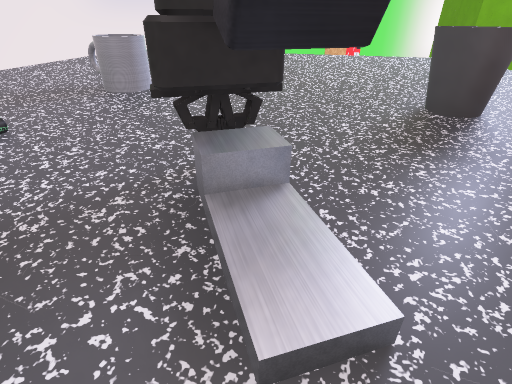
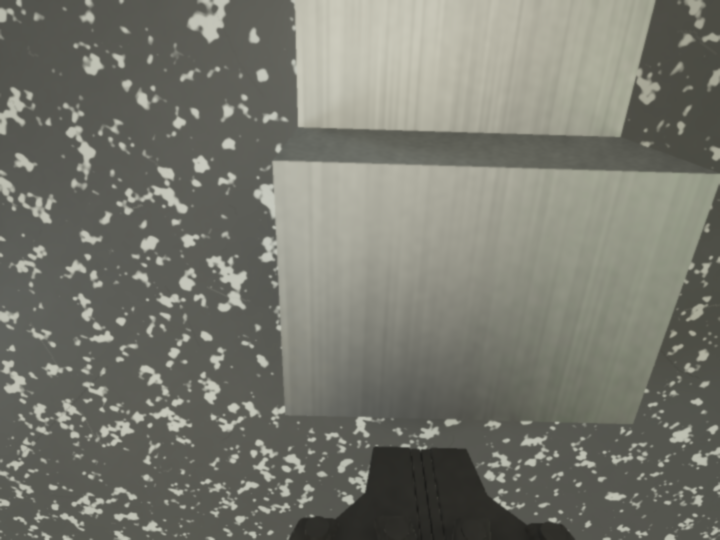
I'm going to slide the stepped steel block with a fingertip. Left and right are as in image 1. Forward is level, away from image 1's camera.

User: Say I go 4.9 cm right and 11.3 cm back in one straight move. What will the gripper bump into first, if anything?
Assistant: The stepped steel block
